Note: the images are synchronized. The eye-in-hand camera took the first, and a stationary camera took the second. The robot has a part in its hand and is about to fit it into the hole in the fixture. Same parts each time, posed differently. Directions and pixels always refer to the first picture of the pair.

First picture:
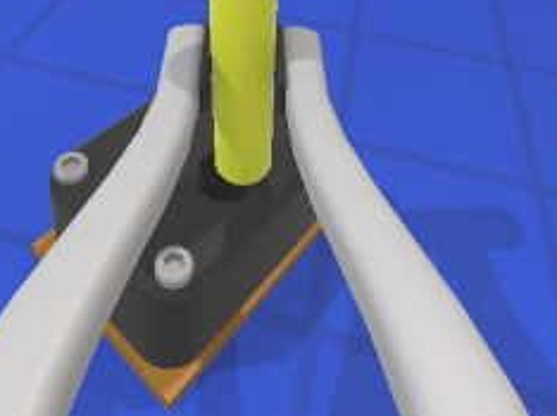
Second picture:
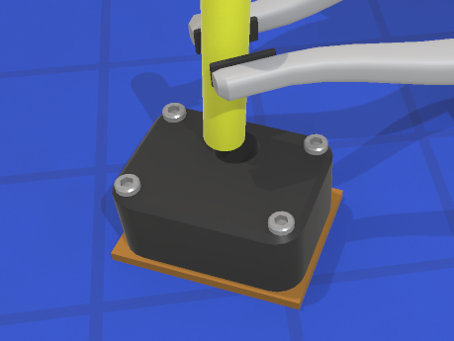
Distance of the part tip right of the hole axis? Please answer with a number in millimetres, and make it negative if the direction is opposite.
+3.3
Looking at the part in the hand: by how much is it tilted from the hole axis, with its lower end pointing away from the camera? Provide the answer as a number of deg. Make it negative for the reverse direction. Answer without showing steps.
+4
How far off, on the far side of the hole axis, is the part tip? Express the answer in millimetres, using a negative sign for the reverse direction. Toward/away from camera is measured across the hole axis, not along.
+2.5
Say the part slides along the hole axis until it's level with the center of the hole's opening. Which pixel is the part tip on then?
[242, 166]

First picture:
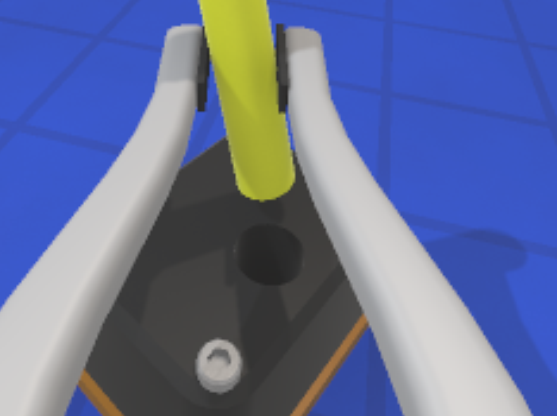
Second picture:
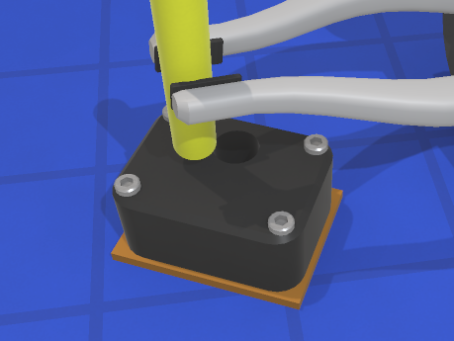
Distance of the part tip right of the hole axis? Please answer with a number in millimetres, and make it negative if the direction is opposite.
-1.8
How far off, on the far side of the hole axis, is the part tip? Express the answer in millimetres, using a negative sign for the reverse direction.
+11.3
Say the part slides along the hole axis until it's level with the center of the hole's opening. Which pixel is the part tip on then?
[264, 204]

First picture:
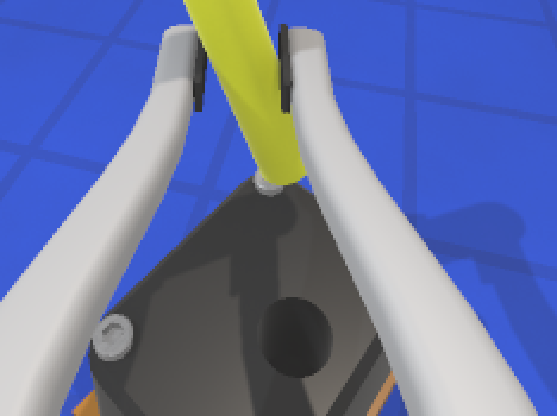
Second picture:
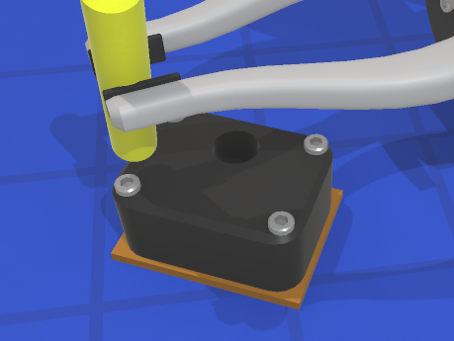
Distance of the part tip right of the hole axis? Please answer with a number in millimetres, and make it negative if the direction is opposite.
-4.2
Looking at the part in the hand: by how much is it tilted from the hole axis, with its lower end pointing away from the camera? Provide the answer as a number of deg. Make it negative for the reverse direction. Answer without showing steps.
+4
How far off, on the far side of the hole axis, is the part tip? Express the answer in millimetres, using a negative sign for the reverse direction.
+26.6
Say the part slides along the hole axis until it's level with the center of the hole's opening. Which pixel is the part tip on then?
[285, 201]
